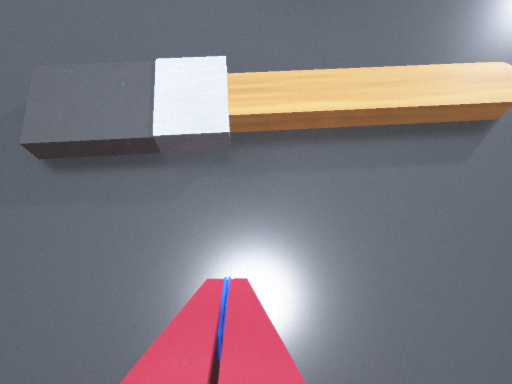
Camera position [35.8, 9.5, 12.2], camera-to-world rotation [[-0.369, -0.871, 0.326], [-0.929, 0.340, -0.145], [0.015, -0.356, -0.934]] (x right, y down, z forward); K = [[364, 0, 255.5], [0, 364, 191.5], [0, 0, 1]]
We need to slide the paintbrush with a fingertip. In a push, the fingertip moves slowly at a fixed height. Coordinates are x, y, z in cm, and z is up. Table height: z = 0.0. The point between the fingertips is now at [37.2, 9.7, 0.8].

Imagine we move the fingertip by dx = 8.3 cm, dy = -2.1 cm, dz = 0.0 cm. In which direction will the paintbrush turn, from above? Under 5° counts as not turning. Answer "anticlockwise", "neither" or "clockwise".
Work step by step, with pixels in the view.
The push goes from [227, 287] to [204, 63].
In the view, it goes mostly up.
The center of mass is at [247, 102].
The push's line passes left of the center of mass.
Pushing up, left of the center of mass, turns it clockwise.
Answer: clockwise

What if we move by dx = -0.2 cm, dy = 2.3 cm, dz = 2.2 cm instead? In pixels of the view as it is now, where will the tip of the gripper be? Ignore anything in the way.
[134, 322]
